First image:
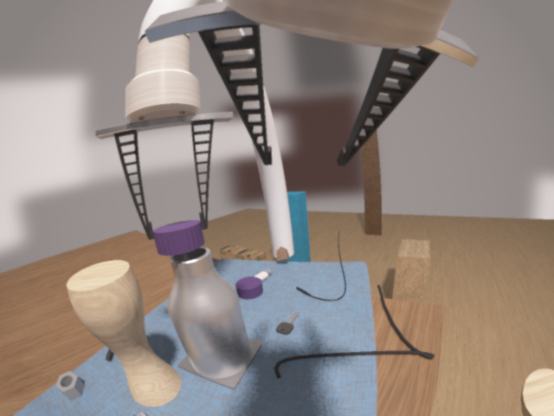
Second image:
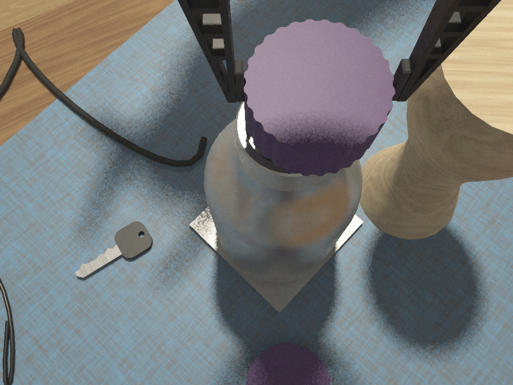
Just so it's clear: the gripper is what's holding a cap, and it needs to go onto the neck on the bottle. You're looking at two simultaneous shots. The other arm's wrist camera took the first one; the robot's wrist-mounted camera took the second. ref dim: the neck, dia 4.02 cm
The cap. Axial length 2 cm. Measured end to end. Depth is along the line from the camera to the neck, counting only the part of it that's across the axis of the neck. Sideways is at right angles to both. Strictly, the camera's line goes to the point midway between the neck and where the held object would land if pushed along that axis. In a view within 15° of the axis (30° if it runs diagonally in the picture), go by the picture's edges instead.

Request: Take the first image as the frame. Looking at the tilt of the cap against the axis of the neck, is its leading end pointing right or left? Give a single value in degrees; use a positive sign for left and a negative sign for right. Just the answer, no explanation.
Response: -1
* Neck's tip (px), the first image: (189, 253)
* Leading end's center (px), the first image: (181, 247)
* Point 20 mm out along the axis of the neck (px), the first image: (185, 233)
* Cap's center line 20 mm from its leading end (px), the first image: (176, 226)
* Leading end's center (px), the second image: (311, 113)
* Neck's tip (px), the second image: (290, 124)
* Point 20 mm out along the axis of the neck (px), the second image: (294, 94)
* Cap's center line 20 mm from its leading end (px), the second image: (319, 83)
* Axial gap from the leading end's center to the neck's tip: 8.2 mm
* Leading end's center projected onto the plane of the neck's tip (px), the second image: (308, 124)
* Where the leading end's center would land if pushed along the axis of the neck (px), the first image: (183, 255)
